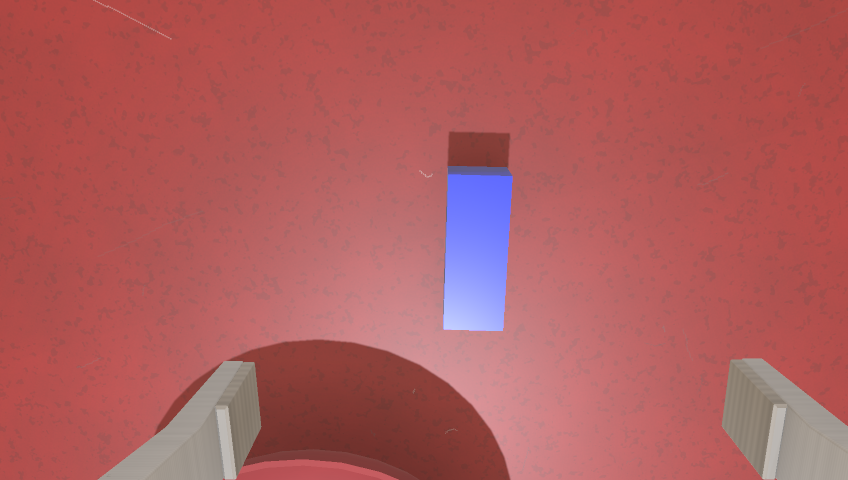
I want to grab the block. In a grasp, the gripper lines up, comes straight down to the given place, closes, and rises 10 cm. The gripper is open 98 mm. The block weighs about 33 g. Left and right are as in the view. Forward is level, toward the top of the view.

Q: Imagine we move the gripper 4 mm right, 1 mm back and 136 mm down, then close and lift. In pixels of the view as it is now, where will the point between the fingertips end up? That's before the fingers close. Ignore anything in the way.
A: (473, 229)

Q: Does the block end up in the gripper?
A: Yes
